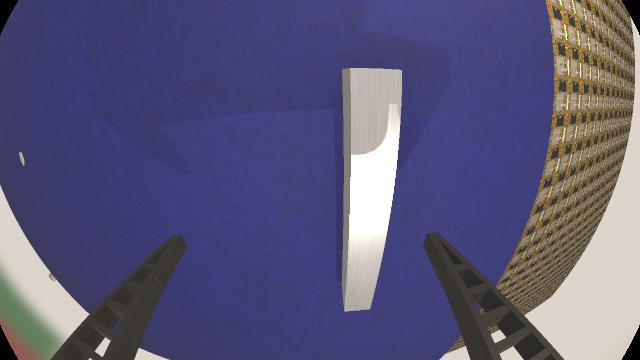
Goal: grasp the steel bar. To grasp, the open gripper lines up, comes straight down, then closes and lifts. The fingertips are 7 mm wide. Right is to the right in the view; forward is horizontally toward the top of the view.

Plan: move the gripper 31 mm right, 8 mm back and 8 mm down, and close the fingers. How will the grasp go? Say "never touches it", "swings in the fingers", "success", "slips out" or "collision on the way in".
never touches it
